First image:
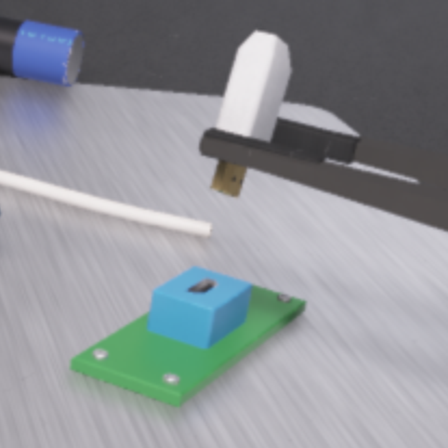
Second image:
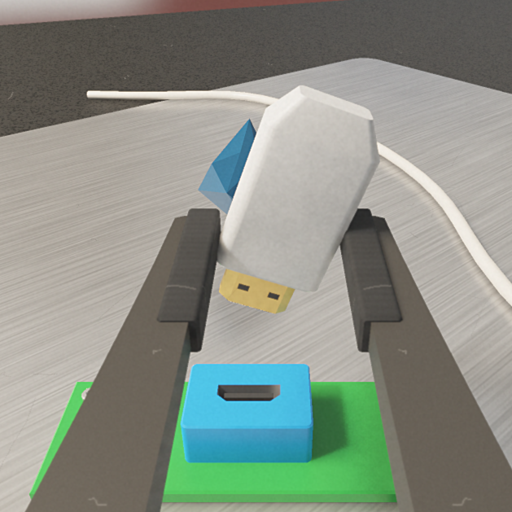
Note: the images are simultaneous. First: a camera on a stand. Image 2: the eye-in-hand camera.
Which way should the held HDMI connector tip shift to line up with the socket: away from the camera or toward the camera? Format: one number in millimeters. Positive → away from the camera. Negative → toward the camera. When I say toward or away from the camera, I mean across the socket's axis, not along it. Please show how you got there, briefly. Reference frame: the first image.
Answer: The first image: tip at (225, 193), socket at (203, 286)
The second image: tip at (252, 301), socket at (248, 392)
Let g be the gap along the axis, d the offset away from the first image's camera, and s the offset to the right in the first image
s ≈ 1.5 mm
In the first image it looks 25.8 mm out along the axis: 0.94 g + 0.34 d = 25.8
In the second image it looks 1.4 mm across the axis (right is positive): 0.96 d + 0.28 s = 1.4
Solving: g = 27.1 mm, d = 1.0 mm
=> -1.0

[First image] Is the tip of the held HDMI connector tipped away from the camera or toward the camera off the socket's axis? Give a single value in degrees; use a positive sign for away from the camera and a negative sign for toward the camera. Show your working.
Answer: If it were straight, the held HDMI connector would be seen about 74° from end-on
It's seen about 93° from end-on
Its top leans 93 - 74 = 19° away from the camera, so its tip points toward the camera
=> -19

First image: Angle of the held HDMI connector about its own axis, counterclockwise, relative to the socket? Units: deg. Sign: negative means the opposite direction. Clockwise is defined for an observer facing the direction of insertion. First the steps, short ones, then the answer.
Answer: Across its tip, its midline runs from (218, 191) to (233, 195)
Matched to the socket, that would run from (218, 191) to (233, 195)
So it's rolled about 0°
=> 0

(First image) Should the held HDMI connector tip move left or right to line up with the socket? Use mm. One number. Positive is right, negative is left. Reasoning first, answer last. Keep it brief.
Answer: Tip at (225, 193), socket at (203, 286)
Gap along the axis ≈ 27.0 mm
Pushed straight in, it lands at (209, 286)
Its miss has a component of 5.3 px right
Scale that way ≈ 3.62 px/mm
Offset = 5.3 / 3.62 = 1.5 mm
=> -1.5

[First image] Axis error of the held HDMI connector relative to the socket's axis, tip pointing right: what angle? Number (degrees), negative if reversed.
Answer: -6

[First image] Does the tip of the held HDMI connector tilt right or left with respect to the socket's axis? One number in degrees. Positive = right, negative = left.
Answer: -6

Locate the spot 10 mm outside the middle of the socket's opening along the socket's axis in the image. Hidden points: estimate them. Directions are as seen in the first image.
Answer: (209, 252)

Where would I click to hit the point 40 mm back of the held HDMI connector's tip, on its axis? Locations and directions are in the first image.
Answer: (267, 52)

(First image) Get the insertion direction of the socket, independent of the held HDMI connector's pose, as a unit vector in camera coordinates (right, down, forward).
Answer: [-0.14, 0.93, 0.34]

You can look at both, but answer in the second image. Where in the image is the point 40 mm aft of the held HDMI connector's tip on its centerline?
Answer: (327, 122)

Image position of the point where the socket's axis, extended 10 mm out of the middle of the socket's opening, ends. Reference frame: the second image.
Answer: (247, 360)

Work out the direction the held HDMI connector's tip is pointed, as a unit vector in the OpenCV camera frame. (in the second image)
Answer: [-0.34, 0.82, 0.46]

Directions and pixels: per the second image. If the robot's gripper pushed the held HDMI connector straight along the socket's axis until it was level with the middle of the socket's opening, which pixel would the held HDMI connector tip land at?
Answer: (255, 396)
